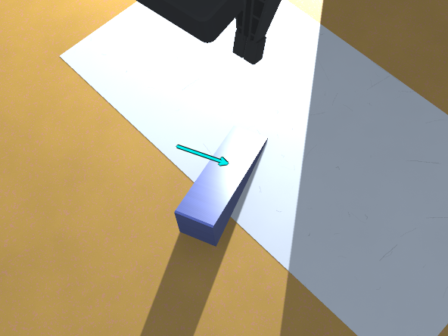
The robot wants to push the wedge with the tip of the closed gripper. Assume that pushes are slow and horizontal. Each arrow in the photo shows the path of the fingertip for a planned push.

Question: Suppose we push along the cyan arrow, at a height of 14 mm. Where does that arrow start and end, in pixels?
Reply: From (177, 146) to (226, 163)

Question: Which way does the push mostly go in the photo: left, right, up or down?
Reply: right

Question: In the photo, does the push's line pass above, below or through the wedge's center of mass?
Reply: Above it

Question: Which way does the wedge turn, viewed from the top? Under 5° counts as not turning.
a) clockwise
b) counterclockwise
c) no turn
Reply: a
